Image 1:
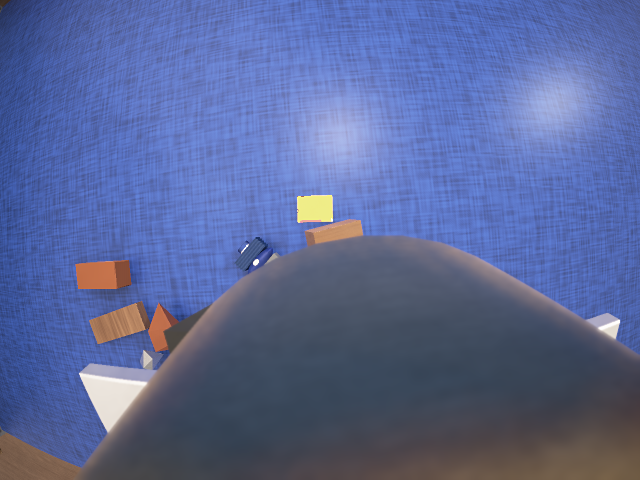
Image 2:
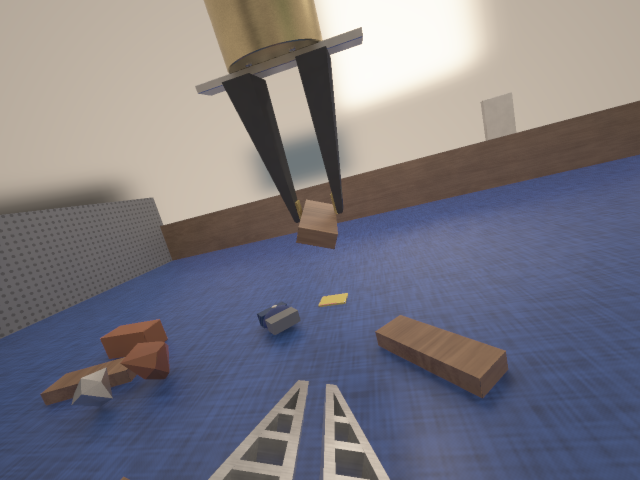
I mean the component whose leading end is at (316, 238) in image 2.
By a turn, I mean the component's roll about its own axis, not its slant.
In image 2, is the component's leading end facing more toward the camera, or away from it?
toward
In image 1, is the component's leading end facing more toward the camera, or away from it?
away
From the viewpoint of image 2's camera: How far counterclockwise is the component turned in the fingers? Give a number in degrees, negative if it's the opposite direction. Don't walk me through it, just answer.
-25
